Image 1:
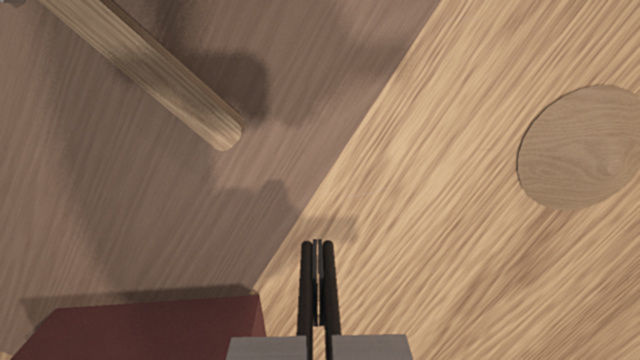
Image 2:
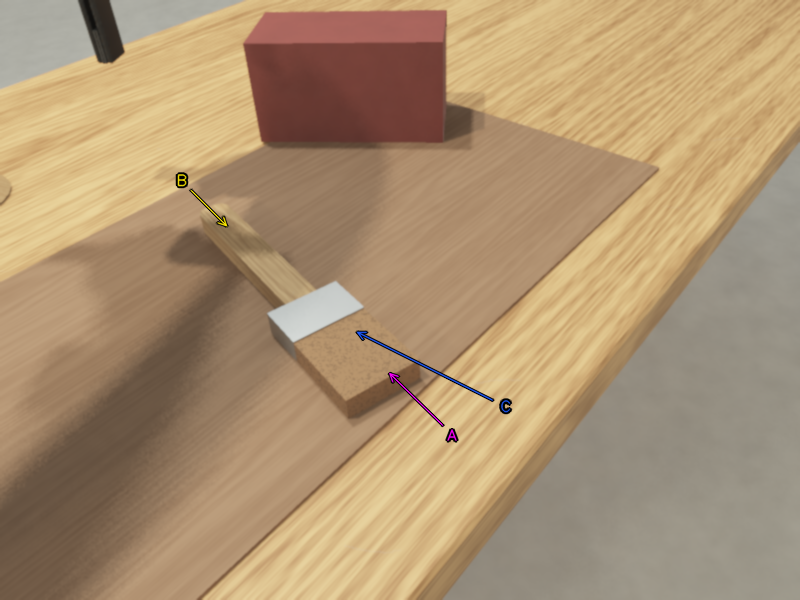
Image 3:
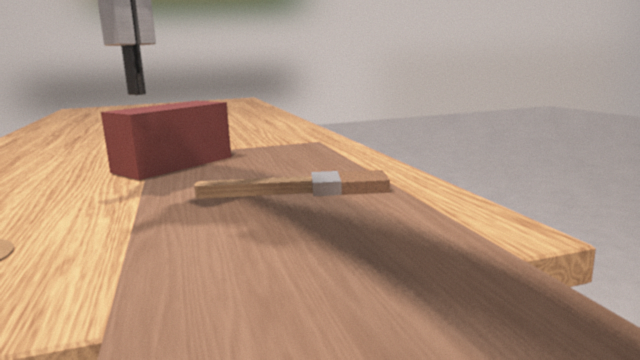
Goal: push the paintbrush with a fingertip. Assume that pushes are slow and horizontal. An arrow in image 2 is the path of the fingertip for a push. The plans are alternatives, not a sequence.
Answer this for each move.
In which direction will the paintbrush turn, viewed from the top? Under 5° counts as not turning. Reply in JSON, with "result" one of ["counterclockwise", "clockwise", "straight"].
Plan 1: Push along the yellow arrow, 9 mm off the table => {"result": "straight"}
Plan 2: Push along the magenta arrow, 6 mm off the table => {"result": "straight"}
